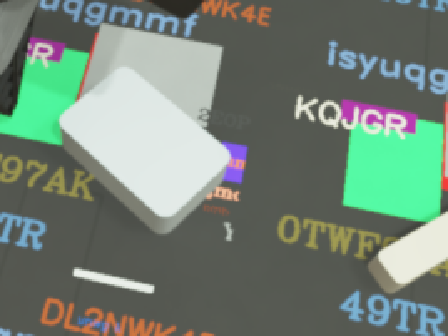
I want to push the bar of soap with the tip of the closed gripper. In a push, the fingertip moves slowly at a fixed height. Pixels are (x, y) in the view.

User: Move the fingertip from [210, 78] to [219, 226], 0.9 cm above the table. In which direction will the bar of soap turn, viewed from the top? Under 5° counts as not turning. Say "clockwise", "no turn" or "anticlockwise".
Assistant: clockwise
